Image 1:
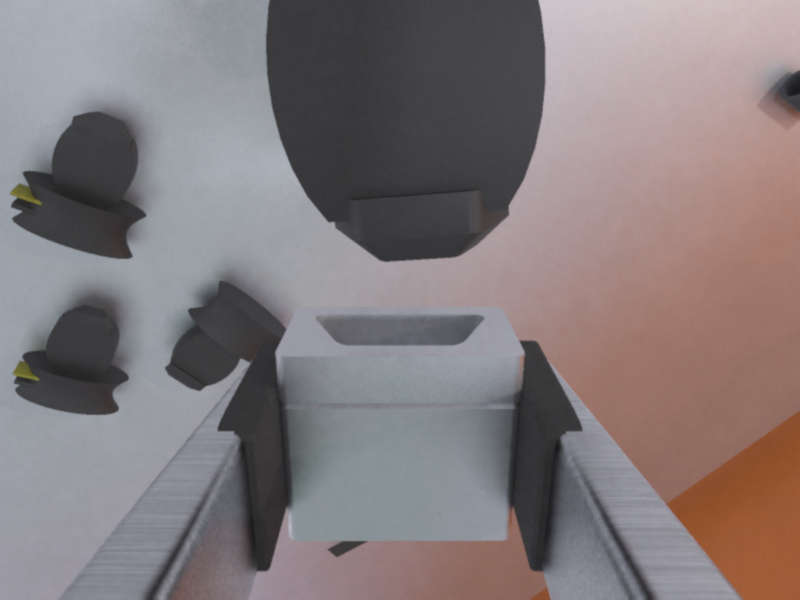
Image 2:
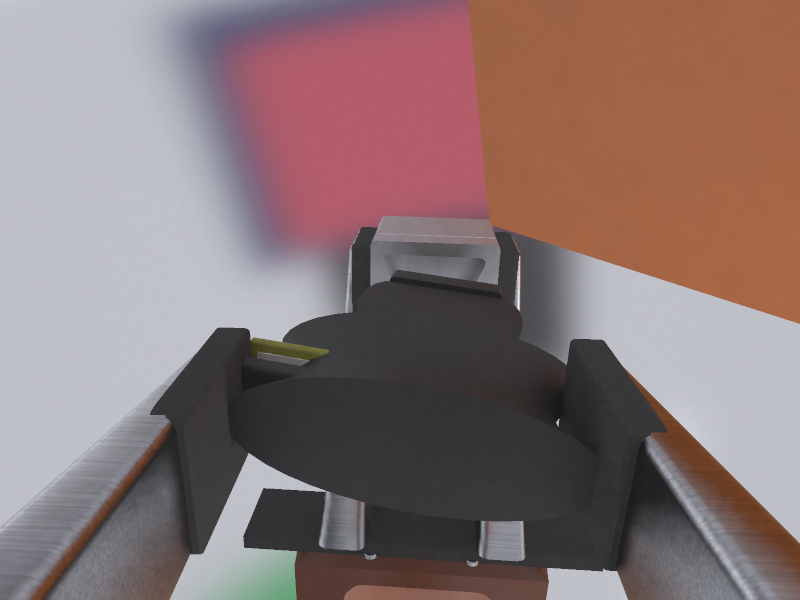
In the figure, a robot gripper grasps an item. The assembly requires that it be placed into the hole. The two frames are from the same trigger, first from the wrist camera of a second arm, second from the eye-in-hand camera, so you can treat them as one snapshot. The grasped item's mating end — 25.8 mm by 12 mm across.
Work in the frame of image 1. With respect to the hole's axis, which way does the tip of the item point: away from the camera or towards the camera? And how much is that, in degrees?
0°
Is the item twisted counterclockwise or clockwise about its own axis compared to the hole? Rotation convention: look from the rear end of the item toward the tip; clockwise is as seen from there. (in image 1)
Clockwise
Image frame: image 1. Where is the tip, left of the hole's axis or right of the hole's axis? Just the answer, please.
Right
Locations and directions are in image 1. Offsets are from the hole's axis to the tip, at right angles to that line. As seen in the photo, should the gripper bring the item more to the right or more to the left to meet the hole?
It should bring it more to the left.
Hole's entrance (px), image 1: (399, 328)
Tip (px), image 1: (421, 252)
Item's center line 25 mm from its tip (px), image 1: (406, 63)
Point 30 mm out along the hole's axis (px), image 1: (399, 116)
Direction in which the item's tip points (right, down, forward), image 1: [0.09, 0.94, 0.32]
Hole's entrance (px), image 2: (433, 279)
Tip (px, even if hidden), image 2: (445, 295)
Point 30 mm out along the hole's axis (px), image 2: (432, 323)
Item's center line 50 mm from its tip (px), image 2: (421, 398)
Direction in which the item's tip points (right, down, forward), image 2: [0.15, -0.34, 0.93]
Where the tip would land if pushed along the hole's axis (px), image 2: (445, 280)
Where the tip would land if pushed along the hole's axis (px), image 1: (420, 329)
